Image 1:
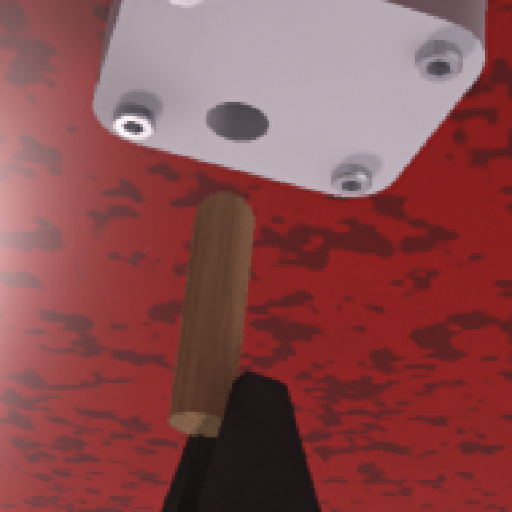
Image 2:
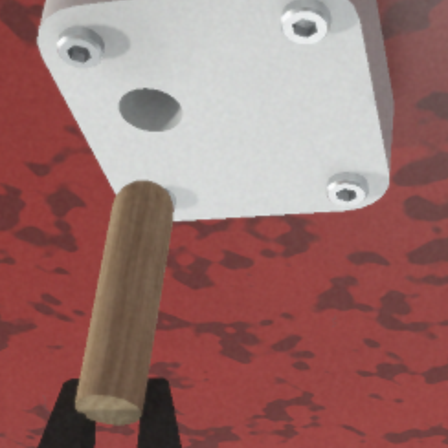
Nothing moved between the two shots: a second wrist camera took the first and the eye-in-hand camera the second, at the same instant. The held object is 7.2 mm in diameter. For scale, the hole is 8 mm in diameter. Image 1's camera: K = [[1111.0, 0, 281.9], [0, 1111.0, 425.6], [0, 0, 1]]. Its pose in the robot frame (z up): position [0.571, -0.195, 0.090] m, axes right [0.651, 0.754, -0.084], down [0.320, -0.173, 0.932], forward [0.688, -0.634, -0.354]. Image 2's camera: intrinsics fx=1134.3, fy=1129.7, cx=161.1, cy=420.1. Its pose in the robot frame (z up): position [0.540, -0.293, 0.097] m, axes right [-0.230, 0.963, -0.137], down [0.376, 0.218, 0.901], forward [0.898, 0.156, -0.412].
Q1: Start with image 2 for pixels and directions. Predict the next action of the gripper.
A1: Move the held object 1.2 mm left and 1.1 mm to the far side. Then slide it straight in.
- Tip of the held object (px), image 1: (227, 197)
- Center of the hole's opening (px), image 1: (237, 122)
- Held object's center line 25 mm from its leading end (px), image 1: (204, 389)
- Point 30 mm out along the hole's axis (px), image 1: (212, 339)
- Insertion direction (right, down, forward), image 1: [0.08, -0.93, 0.35]
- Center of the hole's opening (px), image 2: (150, 110)
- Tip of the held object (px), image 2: (147, 186)
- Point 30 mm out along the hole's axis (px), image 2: (112, 322)
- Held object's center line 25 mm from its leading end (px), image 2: (114, 374)
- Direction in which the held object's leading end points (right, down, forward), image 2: [0.14, -0.90, 0.41]
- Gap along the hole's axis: 12.0 mm
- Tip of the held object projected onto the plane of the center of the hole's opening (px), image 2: (161, 106)
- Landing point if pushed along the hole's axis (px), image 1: (237, 114)

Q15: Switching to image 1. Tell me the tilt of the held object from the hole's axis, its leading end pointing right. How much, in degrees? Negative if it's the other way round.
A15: 0

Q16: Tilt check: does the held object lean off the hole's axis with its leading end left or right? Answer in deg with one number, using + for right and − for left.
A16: 0
